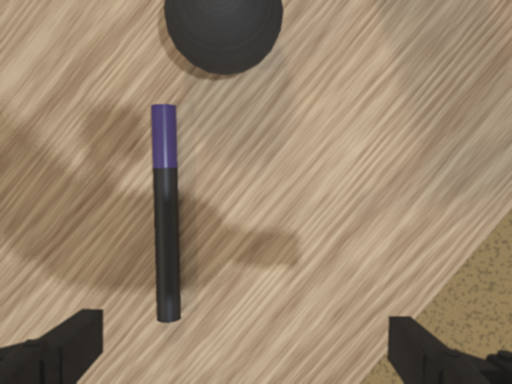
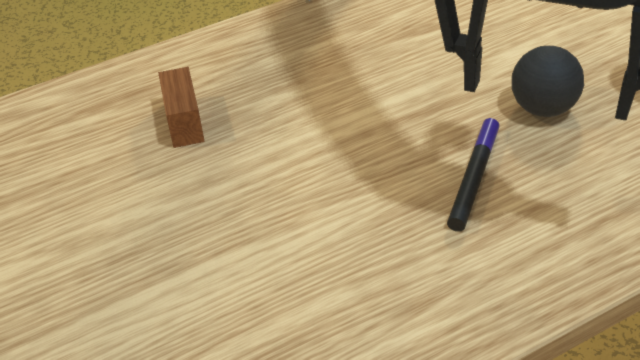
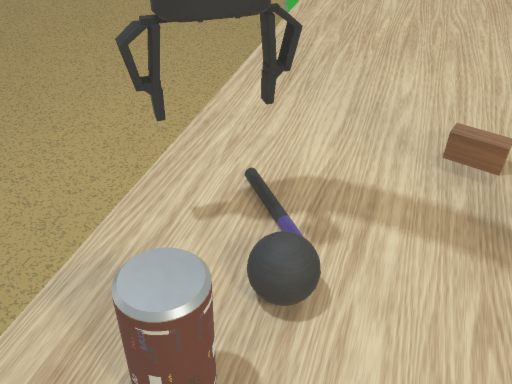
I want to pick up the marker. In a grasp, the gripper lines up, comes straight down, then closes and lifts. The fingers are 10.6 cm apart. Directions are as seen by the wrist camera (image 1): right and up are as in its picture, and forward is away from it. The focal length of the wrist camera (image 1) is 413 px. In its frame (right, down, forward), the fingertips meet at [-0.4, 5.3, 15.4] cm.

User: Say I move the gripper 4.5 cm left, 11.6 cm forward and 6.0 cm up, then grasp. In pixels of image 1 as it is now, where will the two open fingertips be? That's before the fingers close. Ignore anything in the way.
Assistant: [100, 178] and [262, 182]

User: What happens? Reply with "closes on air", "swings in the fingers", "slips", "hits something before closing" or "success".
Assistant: success

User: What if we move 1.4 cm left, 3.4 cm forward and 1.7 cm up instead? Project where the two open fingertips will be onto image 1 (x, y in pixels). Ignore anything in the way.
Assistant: [100, 268] and [332, 273]

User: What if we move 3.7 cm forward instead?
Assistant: [134, 303] and [363, 308]

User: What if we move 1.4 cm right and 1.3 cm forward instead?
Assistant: [151, 319] and [412, 325]

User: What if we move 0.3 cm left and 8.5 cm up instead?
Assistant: [96, 102] and [380, 108]

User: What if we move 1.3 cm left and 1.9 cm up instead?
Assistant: [68, 280] and [351, 286]

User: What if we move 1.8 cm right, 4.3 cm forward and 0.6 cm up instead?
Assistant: [175, 287] and [396, 293]
